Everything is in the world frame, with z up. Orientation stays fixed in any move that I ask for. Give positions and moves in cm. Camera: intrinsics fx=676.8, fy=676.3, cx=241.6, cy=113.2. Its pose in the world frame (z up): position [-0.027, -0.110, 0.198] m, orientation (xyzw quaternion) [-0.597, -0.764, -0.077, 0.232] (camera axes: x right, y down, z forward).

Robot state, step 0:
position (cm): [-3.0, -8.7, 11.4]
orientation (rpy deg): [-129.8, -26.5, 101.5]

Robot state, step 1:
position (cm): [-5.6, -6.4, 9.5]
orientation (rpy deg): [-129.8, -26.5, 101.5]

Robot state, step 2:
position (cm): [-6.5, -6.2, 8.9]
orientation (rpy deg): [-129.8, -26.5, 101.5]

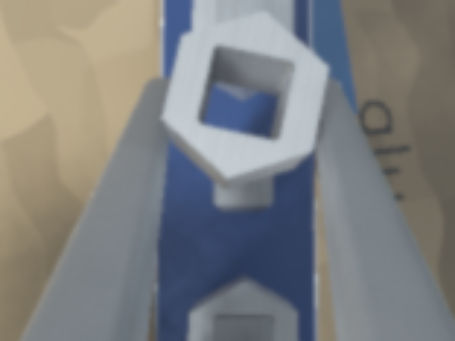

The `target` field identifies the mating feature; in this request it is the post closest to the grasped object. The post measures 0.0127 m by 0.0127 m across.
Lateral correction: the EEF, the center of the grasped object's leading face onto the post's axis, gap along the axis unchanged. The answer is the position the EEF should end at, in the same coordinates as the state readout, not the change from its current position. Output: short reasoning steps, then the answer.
Now at [-6.5, -6.2, 8.9]
Move by [0.9, 0.2, 0.0]
x: -6.5 + 0.9 = -5.6
y: -6.2 + 0.2 = -6.0
z: 8.9 + 0.0 = 8.9
Answer: [-5.6, -6.0, 8.9]

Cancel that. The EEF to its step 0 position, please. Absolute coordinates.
[-3.0, -8.7, 11.4]
